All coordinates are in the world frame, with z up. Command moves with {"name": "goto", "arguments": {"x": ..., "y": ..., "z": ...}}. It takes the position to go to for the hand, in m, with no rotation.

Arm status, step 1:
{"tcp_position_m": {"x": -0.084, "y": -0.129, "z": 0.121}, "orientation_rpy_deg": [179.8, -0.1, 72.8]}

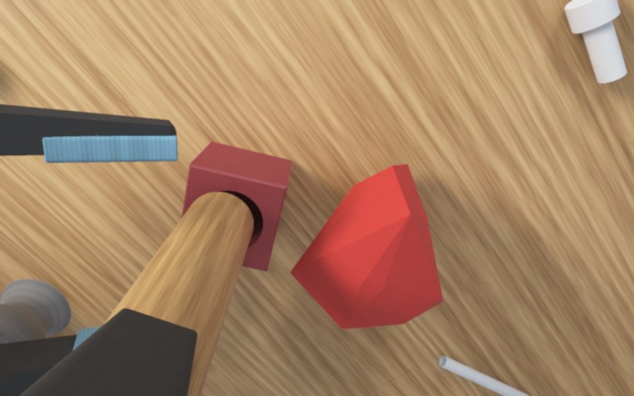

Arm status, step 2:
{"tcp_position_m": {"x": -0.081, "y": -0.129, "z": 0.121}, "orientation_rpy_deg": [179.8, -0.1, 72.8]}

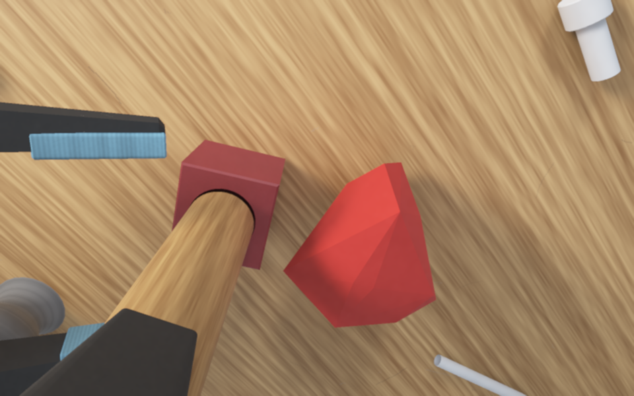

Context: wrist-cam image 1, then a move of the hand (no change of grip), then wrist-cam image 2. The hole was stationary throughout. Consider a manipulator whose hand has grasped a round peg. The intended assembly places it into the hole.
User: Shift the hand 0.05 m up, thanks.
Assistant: {"name": "goto", "arguments": {"x": -0.081, "y": -0.129, "z": 0.171}}

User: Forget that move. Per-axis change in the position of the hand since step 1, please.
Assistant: {"x": 0.003, "y": 0.000, "z": 0.000}

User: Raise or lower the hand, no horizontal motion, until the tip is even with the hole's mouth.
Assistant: {"name": "goto", "arguments": {"x": -0.081, "y": -0.129, "z": 0.121}}
